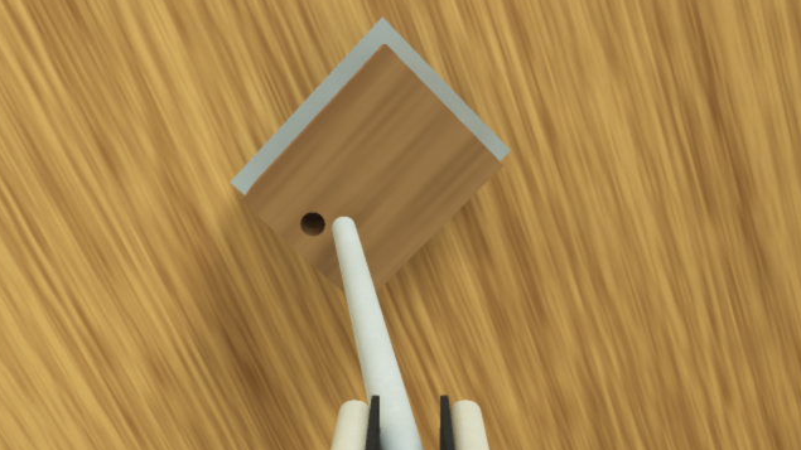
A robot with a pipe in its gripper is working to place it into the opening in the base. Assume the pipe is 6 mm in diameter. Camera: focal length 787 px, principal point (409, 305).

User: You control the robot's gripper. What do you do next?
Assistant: Swing the pipe's back end 5° to the left and 4° toward the top of the picture, pivoting on its tip. Move the pipe 8.2 mm to the left. Then guide it straight in.
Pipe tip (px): (343, 227)
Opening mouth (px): (312, 224)
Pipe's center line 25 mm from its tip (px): (351, 259)
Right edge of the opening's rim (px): (325, 224)
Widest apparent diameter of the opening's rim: 25 px
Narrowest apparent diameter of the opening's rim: 24 px
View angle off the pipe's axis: 17°
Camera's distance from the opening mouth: 21.0 cm
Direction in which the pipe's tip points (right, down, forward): [-0.15, -0.38, 0.91]
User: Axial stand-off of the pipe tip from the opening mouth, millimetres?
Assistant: Hard to tell from nearly end-on: probably 0 to 20 mm. A side view would help.
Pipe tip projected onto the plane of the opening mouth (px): (344, 223)
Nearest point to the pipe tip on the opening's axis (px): (311, 228)
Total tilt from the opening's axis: 7°
